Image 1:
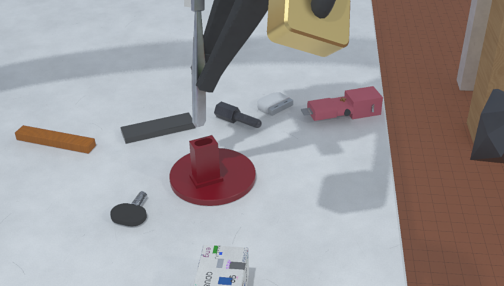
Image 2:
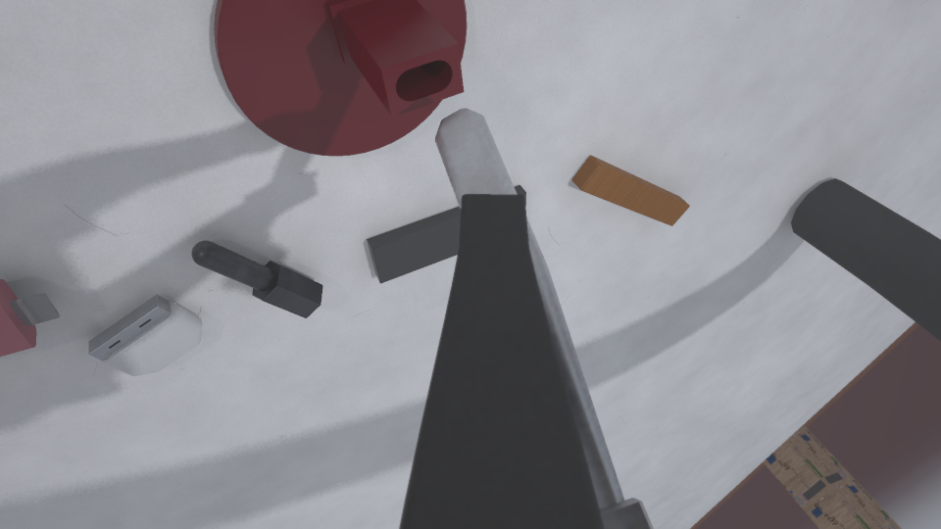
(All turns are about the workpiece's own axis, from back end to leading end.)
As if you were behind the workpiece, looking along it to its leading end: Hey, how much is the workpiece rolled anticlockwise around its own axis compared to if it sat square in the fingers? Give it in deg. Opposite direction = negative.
+30
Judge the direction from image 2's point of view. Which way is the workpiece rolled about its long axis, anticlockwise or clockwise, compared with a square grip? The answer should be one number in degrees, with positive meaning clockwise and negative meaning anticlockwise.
-30
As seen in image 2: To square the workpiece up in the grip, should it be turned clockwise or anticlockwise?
clockwise
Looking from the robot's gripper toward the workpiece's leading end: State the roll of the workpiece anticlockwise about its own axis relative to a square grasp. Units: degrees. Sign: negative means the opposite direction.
+30
